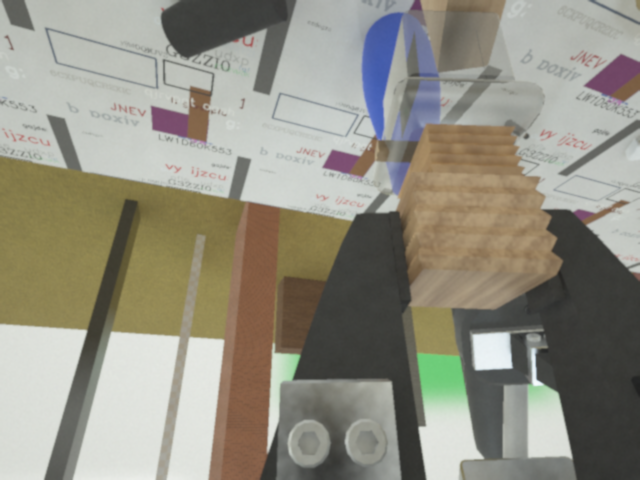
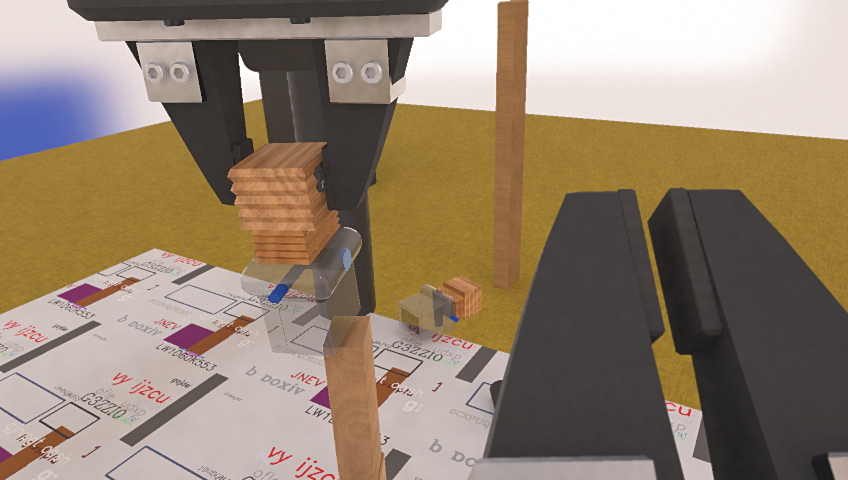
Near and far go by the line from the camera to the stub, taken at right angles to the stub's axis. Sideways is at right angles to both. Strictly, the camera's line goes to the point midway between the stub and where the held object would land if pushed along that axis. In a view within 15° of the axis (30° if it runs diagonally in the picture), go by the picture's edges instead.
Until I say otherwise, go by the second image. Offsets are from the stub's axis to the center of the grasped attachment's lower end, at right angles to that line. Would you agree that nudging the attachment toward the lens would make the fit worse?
Yes

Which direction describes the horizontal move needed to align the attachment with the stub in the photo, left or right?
Right

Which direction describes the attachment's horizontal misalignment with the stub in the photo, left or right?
Left

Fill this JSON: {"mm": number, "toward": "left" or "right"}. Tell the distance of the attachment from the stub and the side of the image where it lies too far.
{"mm": 10.1, "toward": "left"}

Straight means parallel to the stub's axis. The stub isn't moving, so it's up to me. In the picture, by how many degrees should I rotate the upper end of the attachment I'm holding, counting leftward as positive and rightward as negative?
-3°

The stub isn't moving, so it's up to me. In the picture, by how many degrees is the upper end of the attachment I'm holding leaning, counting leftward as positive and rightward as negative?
3°

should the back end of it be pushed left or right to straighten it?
right

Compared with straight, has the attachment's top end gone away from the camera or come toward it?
Toward

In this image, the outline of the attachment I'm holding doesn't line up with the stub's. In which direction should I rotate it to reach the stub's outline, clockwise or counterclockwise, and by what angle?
Counterclockwise, 10°.
